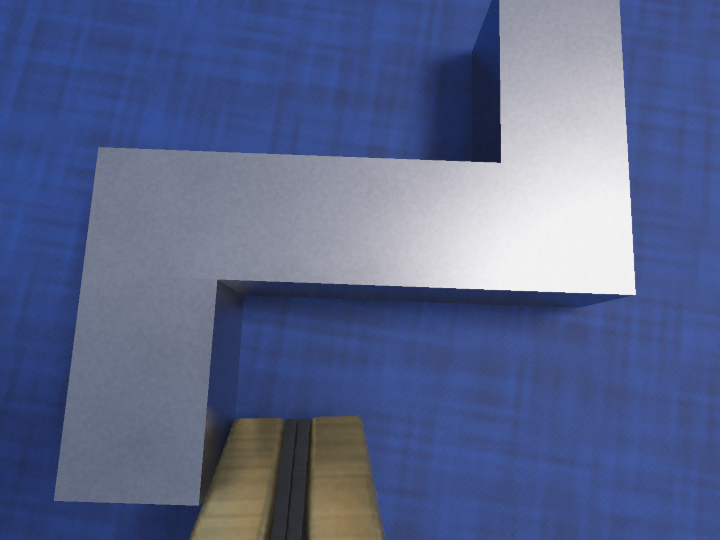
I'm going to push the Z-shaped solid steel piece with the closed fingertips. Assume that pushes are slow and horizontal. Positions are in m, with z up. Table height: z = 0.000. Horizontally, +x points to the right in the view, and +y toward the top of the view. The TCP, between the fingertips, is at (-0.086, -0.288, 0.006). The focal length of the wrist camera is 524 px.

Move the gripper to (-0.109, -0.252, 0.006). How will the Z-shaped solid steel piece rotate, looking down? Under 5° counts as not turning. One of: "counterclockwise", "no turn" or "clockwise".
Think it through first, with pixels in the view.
The push goes from (300, 443) to (189, 256).
In the view, it goes mostly up.
The center of mass is at (361, 235). Projected to the push's height, it's at (360, 241).
The push's line passes left of the center of mass.
Pushing up, left of the center of mass, turns it clockwise.
Answer: clockwise
